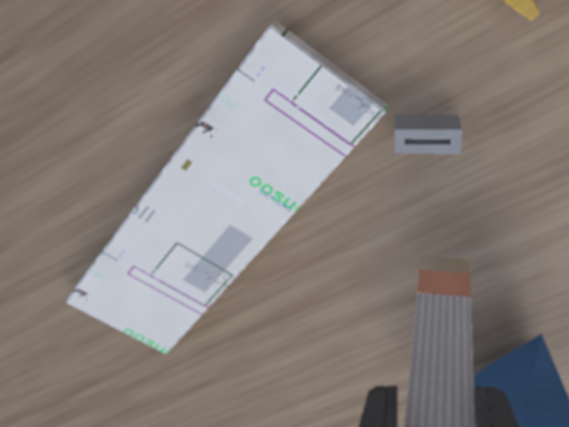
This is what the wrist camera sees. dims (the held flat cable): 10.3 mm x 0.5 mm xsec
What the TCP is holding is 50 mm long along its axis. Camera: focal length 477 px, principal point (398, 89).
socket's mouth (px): (428, 141)
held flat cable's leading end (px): (445, 258)
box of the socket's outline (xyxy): [405, 139, 450, 144]
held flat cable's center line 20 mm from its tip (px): (442, 340)
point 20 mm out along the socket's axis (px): (432, 188)
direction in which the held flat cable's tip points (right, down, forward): [0.11, -0.40, 0.91]
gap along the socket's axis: 25 mm
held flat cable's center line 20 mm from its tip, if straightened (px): (454, 340)
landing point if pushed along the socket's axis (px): (437, 189)
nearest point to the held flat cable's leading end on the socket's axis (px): (433, 202)
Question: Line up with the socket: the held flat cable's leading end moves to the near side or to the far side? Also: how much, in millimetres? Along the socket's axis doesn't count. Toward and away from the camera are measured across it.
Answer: near side, 14 mm
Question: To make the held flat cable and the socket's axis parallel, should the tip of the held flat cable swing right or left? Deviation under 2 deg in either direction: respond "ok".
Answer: left
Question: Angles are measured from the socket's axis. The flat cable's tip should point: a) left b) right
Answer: a
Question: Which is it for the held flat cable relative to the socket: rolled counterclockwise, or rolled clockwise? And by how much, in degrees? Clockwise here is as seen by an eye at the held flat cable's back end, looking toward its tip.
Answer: 0 deg
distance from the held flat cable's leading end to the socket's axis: 14 mm
